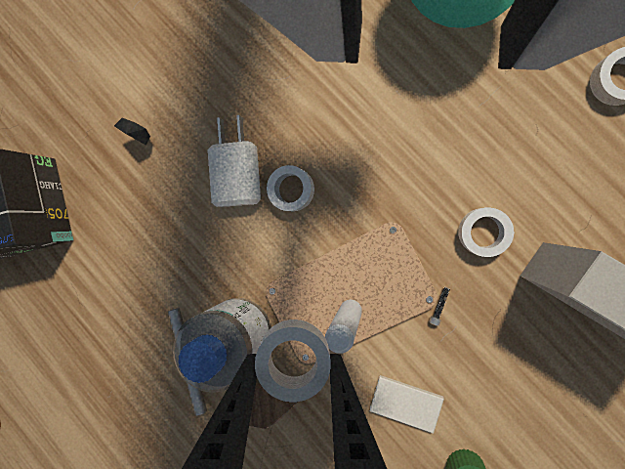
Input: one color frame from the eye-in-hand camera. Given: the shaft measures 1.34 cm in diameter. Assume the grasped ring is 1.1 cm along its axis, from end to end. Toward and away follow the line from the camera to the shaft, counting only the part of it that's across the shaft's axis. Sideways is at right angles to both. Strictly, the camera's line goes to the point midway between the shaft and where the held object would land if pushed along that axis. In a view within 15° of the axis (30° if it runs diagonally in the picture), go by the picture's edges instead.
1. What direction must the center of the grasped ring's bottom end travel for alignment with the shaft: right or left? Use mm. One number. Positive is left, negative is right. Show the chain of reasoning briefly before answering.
Leading end at [294, 354], shaft at [338, 340]
Gap along the axis ≈ 31.5 mm
Pushed straight on, it lands at [309, 332]
Its miss has a component of 29.6 px left
Scale that way ≈ 2.22 px/mm
Offset = 29.6 / 2.22 = 13.3 mm
Answer: -13.3
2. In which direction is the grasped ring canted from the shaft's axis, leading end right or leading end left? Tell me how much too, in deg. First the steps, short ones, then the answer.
Leading end at [294, 354]
10 mm back along its center line: [292, 363]
If it were straight, that would be at [288, 363]
The difference has a component of 4.5 px right
At about 2.79 px/mm, that's 4.5 / 2.79 = 1.6 mm
Its tail end leans asin(1.6 / 10) = 9° that way, so its leading end points left
Answer: 9° left
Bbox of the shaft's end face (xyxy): [328, 329, 349, 350]
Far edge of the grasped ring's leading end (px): [277, 384]
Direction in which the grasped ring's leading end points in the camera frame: [0.00, -0.04, 1.00]
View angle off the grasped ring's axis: 19°
